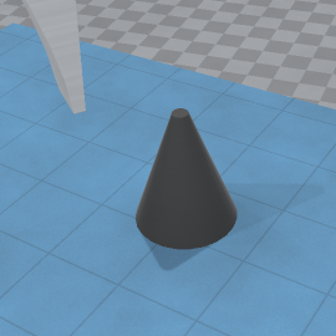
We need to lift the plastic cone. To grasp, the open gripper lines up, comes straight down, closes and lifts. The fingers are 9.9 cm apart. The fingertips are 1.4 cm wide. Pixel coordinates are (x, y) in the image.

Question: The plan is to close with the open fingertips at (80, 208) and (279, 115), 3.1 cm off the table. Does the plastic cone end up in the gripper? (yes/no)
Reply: yes
